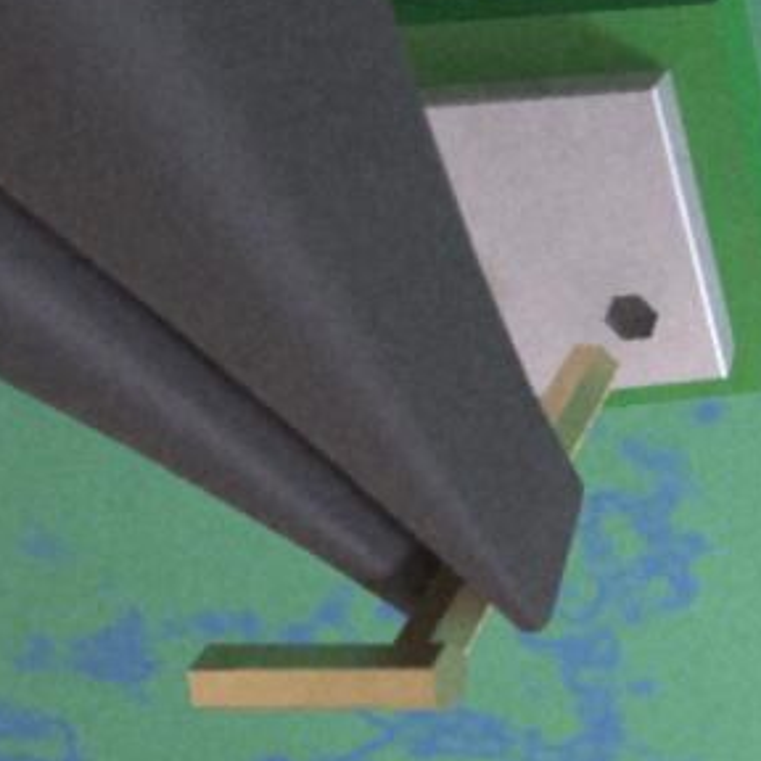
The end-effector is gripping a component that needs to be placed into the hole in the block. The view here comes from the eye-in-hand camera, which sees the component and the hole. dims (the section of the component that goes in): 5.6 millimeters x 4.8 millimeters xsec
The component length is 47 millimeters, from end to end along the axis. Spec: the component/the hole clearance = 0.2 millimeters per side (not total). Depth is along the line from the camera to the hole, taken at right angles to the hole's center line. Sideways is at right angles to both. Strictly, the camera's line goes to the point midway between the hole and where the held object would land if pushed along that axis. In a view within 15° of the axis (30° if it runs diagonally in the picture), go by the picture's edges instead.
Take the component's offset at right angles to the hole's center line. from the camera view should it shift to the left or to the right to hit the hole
to the right

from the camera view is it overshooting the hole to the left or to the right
to the left

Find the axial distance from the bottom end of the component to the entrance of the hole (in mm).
6.2

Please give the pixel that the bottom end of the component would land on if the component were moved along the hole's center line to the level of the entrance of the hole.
x=606, y=339

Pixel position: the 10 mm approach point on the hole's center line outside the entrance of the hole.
x=612, y=354

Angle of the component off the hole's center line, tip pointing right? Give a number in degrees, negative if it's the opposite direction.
1

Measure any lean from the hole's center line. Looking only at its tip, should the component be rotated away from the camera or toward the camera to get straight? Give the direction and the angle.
Away from the camera, 12°

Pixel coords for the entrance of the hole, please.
x=630, y=317

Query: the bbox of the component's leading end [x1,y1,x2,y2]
[568, 343, 620, 381]

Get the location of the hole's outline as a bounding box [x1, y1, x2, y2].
[603, 294, 658, 340]

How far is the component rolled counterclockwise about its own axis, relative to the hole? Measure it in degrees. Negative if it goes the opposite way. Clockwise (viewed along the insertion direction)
-3

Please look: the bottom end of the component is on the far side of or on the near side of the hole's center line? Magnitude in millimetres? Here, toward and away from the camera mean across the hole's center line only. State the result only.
3.7 mm to the far side

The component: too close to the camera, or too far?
Too far

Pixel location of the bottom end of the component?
x=594, y=362

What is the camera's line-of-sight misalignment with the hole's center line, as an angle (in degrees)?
25

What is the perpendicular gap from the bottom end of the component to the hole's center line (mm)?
3.9
